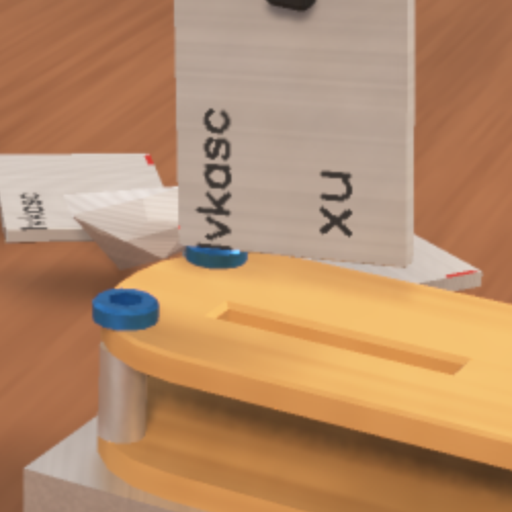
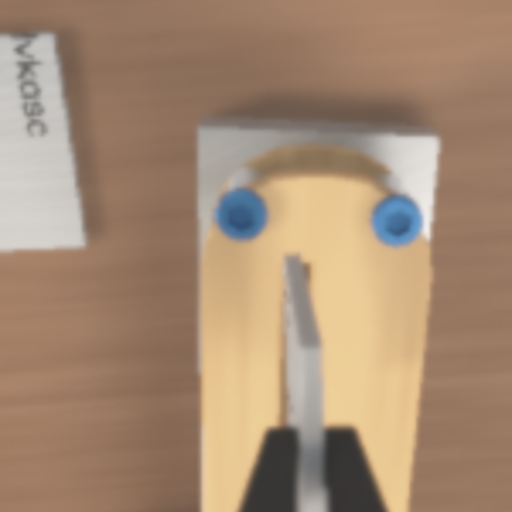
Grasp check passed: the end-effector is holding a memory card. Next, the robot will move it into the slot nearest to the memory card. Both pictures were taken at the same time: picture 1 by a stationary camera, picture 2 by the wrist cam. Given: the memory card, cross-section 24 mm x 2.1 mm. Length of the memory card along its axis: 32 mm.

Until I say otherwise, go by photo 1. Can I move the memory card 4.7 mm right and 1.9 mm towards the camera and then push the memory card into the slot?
No. Tilt the memory card's rear end 4° right and 5° towards the camera, pivoting on its leading end. Roll it 3° clockwise, as seen from its rear end. Then make that move, and slide it straight in.
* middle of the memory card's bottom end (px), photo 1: (293, 254)
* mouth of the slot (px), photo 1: (335, 336)
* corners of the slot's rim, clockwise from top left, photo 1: (212, 315), (228, 303), (464, 359), (449, 371)
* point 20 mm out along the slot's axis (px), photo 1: (348, 145)
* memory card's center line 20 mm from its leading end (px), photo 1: (292, 55)
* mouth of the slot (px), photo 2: (294, 350)
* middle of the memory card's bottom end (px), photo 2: (294, 342)
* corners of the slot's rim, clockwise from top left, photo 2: (283, 264), (311, 265), (303, 428), (278, 428)
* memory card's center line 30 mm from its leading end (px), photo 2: (312, 453)
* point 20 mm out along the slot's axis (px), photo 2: (293, 426)
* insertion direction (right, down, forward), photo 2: [-0.04, -0.41, 0.91]
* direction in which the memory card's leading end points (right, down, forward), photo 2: [-0.11, -0.32, 0.94]
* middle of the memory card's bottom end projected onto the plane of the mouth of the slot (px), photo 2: (294, 317)
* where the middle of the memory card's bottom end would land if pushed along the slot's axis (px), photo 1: (289, 326)

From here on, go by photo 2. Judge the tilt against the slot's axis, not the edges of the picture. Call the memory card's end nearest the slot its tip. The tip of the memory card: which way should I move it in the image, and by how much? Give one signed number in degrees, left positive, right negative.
-4°

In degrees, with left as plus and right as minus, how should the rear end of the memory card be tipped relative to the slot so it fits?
+4°
